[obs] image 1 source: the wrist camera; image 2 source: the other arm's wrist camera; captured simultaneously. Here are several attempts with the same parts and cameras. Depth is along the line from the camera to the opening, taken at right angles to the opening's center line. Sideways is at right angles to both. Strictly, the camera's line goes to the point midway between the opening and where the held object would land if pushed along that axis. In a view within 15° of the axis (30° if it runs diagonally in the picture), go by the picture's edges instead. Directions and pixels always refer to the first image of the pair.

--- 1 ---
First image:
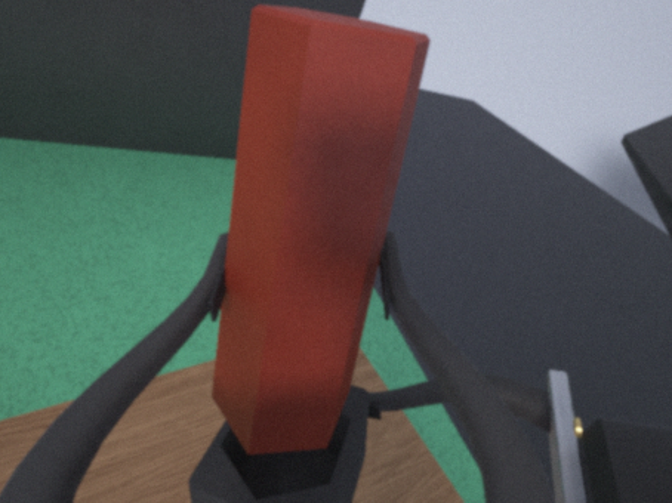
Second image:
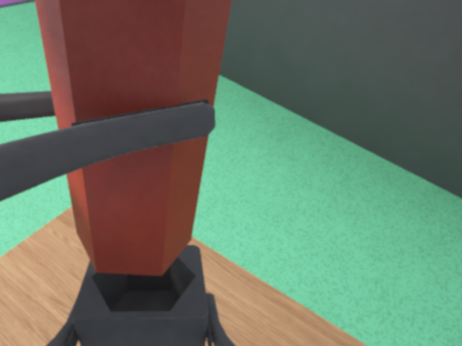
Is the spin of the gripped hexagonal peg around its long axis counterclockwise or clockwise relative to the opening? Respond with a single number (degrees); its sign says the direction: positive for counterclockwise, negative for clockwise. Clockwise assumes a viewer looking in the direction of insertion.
0
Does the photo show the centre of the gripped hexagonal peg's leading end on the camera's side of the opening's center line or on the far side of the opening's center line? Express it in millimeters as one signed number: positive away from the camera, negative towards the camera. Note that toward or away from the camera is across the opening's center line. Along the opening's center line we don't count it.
-2
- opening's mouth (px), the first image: (287, 432)
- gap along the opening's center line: 18 mm

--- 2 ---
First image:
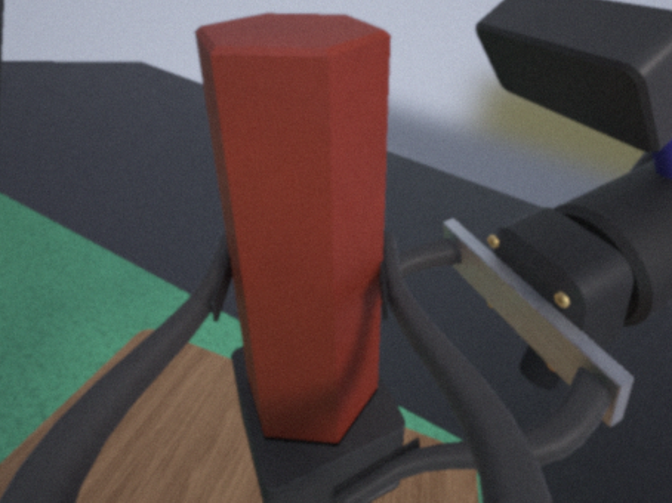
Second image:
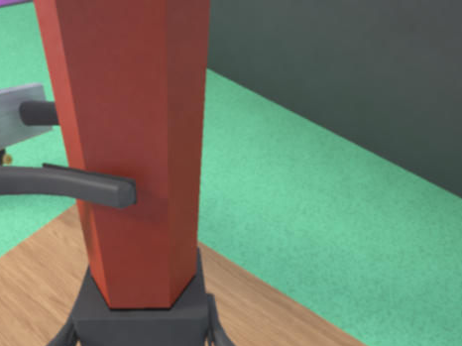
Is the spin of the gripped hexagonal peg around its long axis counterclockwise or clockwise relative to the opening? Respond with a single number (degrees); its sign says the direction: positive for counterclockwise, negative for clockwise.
0
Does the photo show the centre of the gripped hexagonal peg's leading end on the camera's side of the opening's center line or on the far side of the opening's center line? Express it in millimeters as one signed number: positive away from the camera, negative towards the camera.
0
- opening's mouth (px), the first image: (312, 384)
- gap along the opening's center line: 1 mm

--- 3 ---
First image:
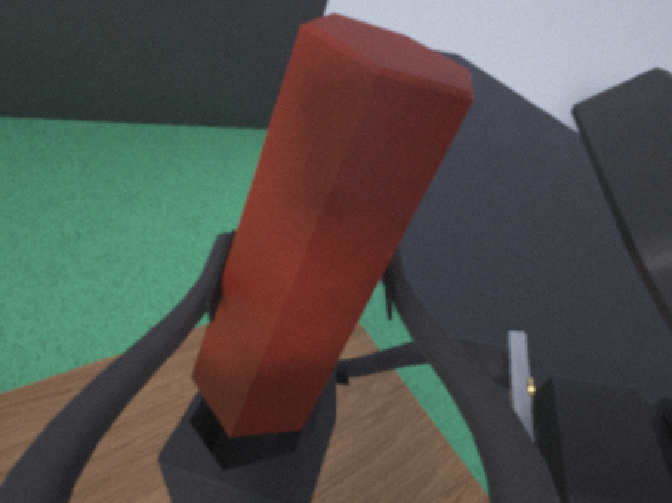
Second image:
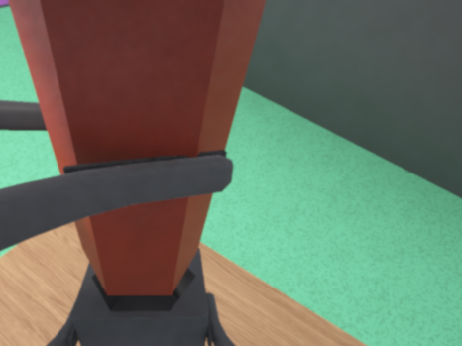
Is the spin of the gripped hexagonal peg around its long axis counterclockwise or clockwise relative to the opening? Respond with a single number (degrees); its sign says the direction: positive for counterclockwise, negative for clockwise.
2
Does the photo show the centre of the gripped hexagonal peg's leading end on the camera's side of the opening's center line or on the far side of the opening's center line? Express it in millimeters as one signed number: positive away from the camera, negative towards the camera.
-1
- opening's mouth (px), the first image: (255, 404)
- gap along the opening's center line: 15 mm

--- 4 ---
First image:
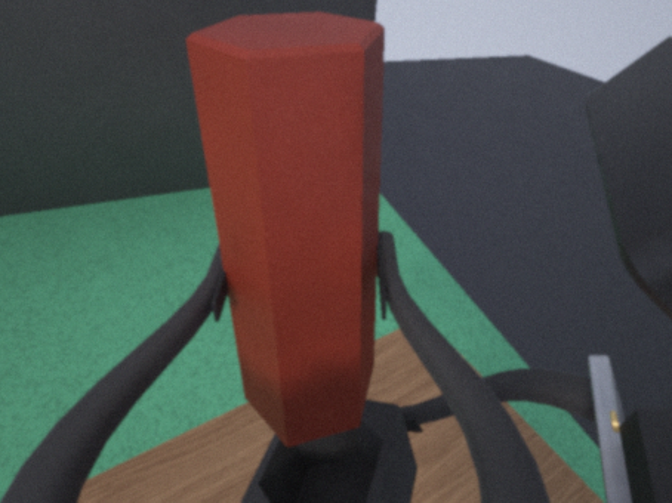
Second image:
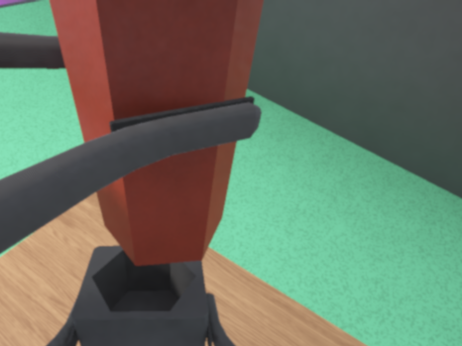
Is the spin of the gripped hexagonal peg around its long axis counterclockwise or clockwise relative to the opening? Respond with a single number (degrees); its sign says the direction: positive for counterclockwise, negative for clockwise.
5
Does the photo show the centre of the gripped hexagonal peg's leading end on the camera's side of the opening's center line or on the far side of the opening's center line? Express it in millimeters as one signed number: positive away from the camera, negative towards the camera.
6
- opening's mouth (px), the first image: (321, 462)
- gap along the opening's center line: 24 mm

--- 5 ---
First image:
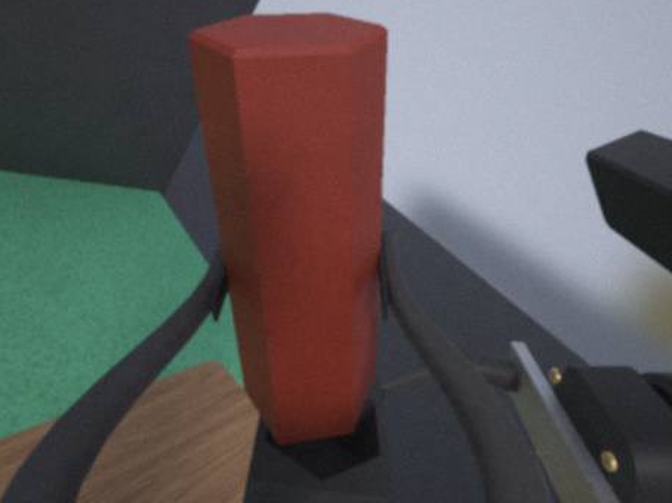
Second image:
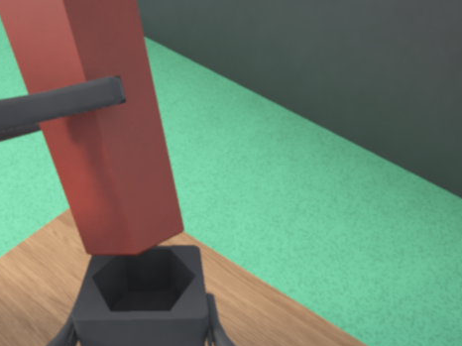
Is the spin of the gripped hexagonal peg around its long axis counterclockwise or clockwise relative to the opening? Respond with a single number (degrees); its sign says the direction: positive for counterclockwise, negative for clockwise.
-22
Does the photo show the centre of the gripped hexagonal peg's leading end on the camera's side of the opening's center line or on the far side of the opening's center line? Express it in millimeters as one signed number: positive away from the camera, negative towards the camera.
-3
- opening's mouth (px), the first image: (324, 419)
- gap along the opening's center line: 16 mm
